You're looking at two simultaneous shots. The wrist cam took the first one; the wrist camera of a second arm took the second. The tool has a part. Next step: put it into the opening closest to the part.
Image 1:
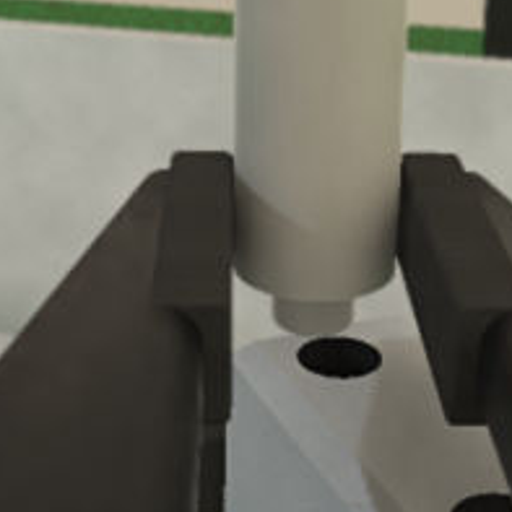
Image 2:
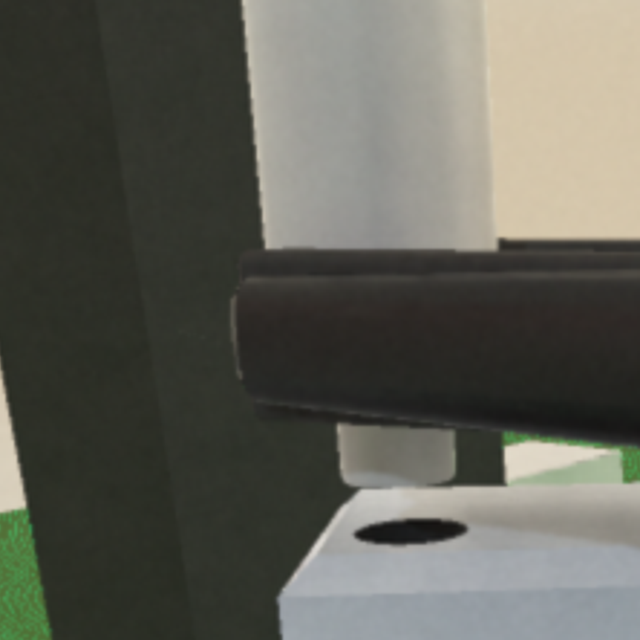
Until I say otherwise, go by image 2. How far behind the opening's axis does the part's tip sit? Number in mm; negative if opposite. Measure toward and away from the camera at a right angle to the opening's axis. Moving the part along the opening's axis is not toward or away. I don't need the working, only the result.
-3.0
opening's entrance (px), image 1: (339, 356)
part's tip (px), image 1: (312, 317)
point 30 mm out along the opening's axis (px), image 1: (349, 74)
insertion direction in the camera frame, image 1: [-0.01, 0.96, 0.28]
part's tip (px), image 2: (399, 477)
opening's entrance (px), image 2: (411, 531)
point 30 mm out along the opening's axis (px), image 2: (384, 122)
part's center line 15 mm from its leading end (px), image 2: (385, 270)
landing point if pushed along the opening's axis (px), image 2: (404, 541)
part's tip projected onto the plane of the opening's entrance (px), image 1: (311, 361)
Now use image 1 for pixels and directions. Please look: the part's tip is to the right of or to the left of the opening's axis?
left
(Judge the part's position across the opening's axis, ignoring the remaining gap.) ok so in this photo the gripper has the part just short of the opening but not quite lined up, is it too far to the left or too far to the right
too far to the left
